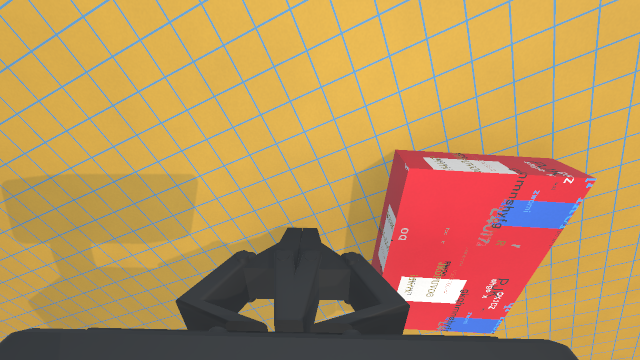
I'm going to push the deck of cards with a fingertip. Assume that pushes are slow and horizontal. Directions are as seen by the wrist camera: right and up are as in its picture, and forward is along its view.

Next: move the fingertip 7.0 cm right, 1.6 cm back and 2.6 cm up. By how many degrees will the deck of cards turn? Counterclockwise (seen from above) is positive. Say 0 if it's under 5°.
-42

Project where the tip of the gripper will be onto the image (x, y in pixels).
[476, 186]

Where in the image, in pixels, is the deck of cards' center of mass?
[450, 252]

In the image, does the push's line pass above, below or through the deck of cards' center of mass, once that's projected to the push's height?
Above it

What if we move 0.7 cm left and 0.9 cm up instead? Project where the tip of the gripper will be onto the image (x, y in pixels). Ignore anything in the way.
[287, 223]
